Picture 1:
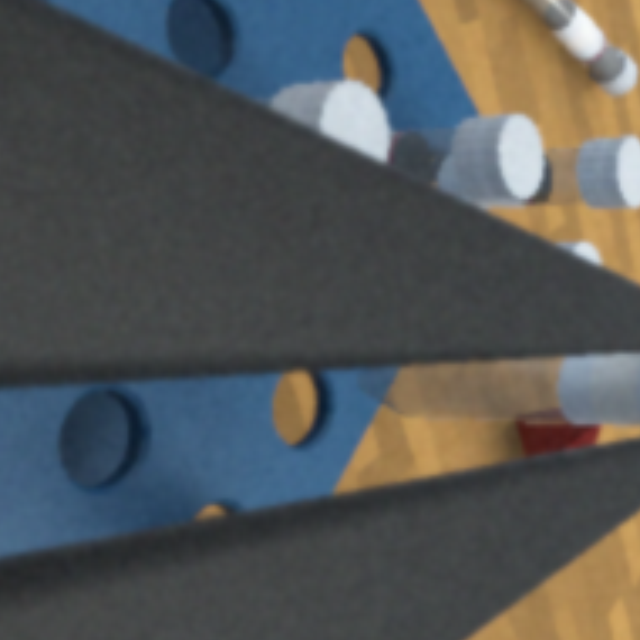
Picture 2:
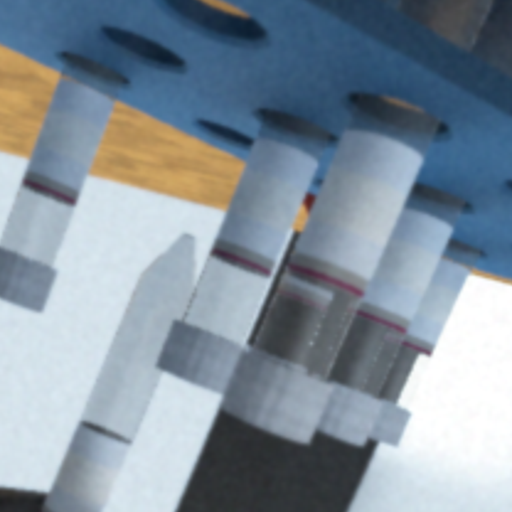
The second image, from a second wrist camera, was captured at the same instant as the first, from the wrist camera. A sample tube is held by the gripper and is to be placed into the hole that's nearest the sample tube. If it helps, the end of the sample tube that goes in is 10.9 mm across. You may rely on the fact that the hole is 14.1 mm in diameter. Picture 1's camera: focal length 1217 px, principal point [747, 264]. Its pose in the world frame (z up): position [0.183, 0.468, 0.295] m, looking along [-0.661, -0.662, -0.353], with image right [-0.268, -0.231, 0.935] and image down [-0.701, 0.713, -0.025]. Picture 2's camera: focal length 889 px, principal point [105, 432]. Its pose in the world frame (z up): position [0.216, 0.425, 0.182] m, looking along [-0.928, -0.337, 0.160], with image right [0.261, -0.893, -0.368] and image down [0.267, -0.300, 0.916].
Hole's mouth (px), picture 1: [305, 405]
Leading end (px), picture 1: [362, 381]
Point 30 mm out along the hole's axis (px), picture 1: [451, 408]
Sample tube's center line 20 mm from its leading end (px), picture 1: [467, 383]
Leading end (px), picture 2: [189, 235]
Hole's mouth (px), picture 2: [228, 136]
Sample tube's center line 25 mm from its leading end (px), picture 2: [135, 361]
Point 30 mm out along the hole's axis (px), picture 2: [169, 282]
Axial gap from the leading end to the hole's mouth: 21.1 mm
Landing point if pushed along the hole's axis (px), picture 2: [234, 124]
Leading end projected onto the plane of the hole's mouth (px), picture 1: [257, 380]
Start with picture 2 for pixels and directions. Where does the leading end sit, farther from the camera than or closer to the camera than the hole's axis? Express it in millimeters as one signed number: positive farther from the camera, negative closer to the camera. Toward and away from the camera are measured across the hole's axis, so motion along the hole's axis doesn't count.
-12.4
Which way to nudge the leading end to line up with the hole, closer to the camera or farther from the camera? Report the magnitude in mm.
12.4 mm farther
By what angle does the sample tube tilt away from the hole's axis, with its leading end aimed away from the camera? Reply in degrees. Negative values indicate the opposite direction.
2.0
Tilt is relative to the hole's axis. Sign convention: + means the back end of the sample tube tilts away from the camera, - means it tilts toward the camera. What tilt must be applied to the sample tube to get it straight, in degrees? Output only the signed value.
+2.0
